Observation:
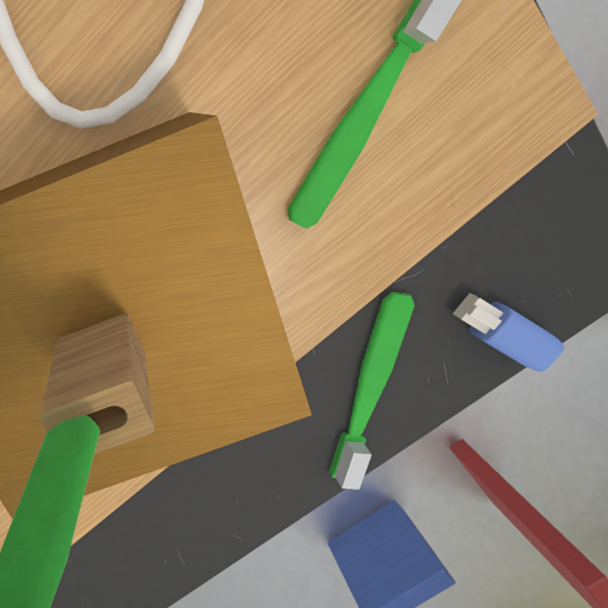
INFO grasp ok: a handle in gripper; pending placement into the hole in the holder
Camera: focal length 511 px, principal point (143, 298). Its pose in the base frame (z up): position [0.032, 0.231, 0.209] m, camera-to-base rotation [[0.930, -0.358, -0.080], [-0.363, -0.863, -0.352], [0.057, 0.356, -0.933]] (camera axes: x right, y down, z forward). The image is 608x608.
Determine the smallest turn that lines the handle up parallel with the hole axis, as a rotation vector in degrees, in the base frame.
[-3, 11, 0]
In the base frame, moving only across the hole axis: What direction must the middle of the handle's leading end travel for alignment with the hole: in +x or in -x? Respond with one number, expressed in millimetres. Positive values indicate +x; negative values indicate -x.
5
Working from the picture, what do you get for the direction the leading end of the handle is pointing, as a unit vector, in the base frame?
[0.18, 0.05, -0.98]
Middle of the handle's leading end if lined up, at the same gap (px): (97, 425)
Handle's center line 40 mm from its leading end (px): (27, 573)
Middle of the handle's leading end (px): (75, 423)
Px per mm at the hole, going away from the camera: 3.4
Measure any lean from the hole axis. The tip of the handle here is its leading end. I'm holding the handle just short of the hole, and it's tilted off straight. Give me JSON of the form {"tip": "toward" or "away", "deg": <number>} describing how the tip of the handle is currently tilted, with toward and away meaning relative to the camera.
{"tip": "toward", "deg": 7.2}
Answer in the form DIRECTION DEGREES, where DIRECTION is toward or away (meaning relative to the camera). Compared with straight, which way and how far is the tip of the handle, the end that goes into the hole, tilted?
toward 7.2
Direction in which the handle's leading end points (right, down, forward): [0.10, -0.45, 0.89]
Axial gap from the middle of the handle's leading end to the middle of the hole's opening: 1 mm
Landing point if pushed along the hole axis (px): (75, 420)
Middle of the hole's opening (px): (97, 423)
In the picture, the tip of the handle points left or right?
right
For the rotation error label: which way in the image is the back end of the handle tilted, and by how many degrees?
Left, 8.2°
